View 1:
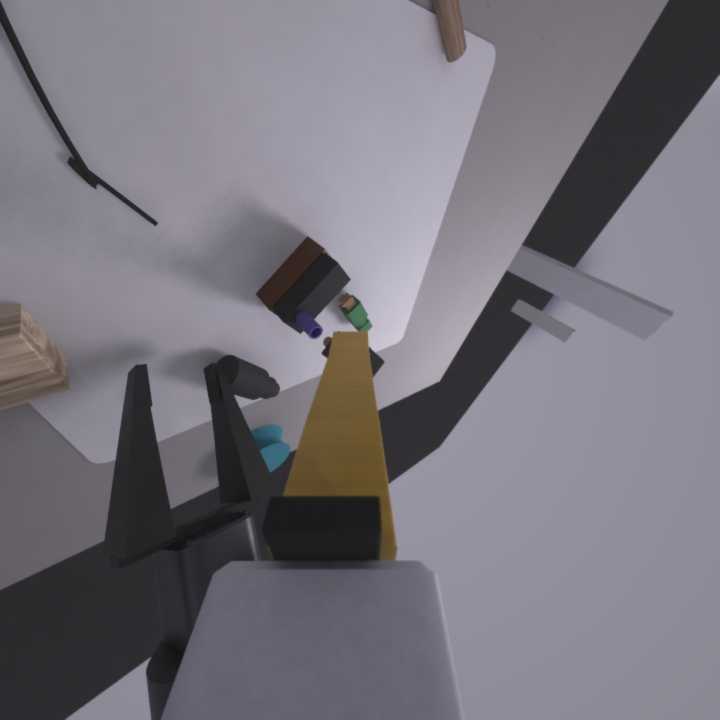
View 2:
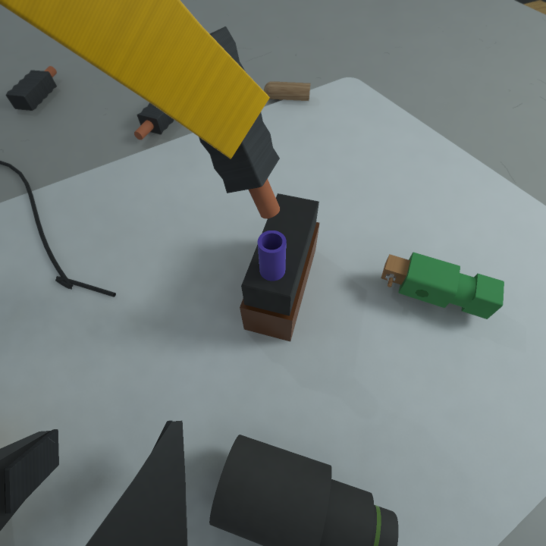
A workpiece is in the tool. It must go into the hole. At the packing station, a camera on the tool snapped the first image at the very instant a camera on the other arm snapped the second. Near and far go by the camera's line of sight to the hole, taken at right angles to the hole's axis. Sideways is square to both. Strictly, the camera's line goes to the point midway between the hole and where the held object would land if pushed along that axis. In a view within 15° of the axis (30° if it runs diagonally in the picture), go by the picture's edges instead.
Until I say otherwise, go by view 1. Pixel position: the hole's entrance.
x=316, y=332
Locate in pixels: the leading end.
x=328, y=341
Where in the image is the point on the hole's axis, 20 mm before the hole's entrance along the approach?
x=330, y=347
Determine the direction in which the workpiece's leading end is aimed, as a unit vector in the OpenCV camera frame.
[-0.48, -0.31, 0.82]
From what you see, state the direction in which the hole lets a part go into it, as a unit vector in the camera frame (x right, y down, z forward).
[-0.60, -0.61, 0.51]
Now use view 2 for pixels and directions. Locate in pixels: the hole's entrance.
x=271, y=241
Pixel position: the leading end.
x=270, y=212
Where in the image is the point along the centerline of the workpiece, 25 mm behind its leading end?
x=244, y=154
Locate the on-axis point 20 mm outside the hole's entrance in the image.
x=271, y=208
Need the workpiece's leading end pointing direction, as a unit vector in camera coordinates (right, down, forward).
[0.36, 0.71, 0.61]
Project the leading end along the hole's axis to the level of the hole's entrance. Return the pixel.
x=271, y=237
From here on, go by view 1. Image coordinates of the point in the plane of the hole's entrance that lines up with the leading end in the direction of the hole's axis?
x=317, y=330
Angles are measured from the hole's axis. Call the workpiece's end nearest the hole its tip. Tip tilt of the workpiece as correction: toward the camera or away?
As correction, the tip should be tilted 25.3° toward the camera.
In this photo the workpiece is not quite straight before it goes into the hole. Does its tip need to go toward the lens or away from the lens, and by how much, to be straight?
Toward the lens, 25.3°
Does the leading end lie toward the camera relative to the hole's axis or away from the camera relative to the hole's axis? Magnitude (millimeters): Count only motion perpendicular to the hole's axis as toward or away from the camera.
toward, 1 mm
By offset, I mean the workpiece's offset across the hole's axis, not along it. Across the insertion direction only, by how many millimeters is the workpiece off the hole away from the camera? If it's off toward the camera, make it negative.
-1 mm
